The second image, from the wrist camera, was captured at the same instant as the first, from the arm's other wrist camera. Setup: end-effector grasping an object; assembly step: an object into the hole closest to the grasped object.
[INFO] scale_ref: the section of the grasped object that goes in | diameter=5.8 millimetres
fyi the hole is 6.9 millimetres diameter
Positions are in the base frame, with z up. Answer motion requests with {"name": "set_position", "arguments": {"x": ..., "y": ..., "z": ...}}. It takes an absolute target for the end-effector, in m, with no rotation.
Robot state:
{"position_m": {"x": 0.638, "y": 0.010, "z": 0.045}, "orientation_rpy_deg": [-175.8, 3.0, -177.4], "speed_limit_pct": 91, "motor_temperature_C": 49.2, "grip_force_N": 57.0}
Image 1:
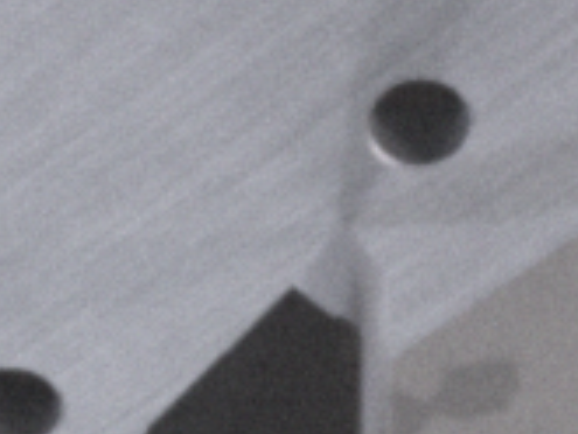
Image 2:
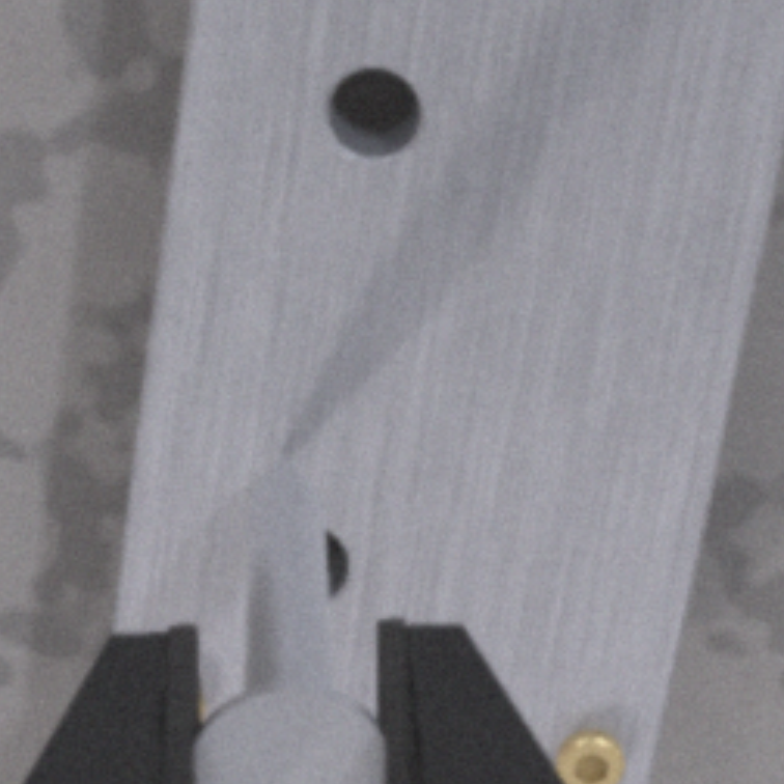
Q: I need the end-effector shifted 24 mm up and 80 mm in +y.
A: {"name": "set_position", "arguments": {"x": 0.638, "y": 0.090, "z": 0.069}}

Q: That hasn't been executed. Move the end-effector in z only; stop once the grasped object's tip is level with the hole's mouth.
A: {"name": "set_position", "arguments": {"x": 0.638, "y": 0.010, "z": 0.045}}
